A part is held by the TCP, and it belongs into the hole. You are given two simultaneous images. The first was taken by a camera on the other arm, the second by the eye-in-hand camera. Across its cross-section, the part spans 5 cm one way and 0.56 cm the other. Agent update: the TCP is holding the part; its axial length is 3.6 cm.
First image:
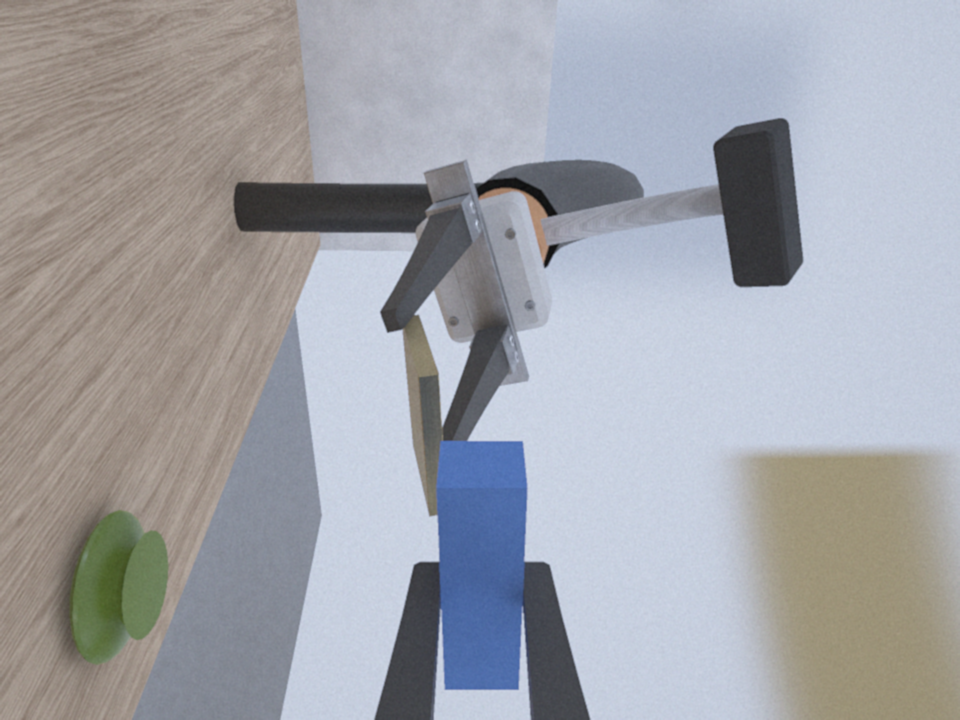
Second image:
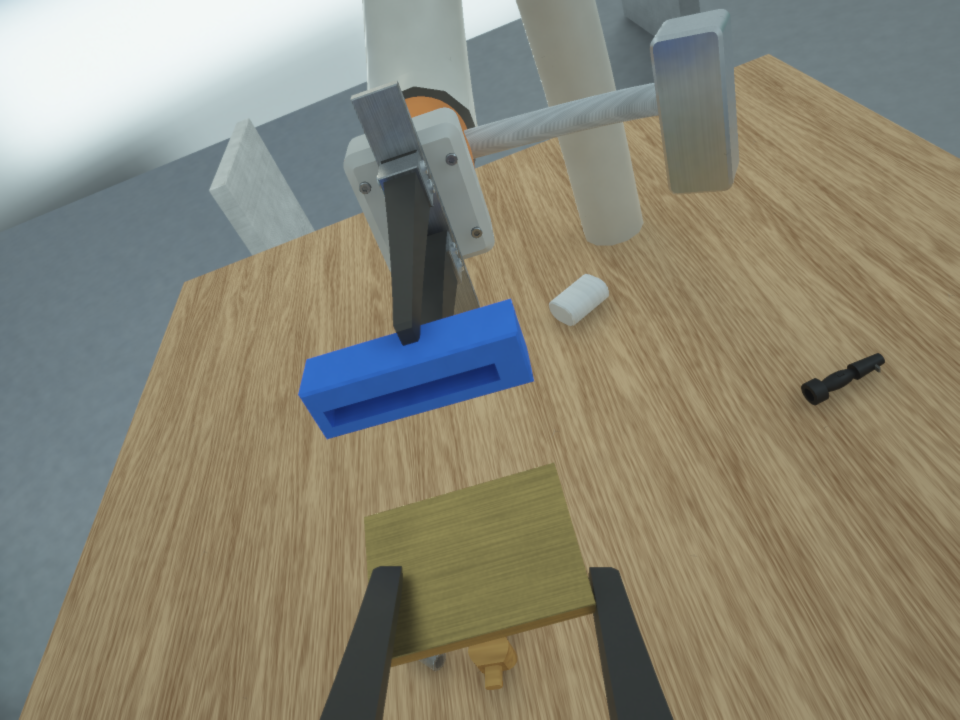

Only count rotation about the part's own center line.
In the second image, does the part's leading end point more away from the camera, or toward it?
Away

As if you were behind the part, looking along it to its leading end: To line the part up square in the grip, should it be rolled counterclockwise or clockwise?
Clockwise
